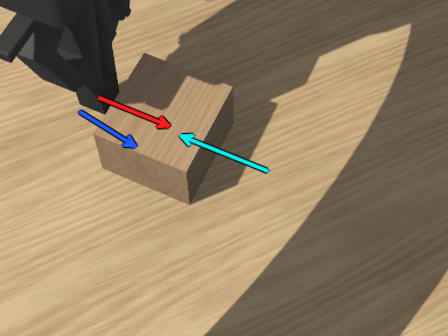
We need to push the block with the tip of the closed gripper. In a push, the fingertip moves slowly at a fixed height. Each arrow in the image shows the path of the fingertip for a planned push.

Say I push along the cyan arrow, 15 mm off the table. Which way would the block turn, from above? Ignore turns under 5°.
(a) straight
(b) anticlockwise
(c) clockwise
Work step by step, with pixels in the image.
The push goes from (266, 170) to (182, 136).
In the image, it goes mostly left.
The center of mass is at (166, 128).
The push's line passes through the center of mass.
Pushing left, through the center of mass, slides it with almost no turn.
Answer: a
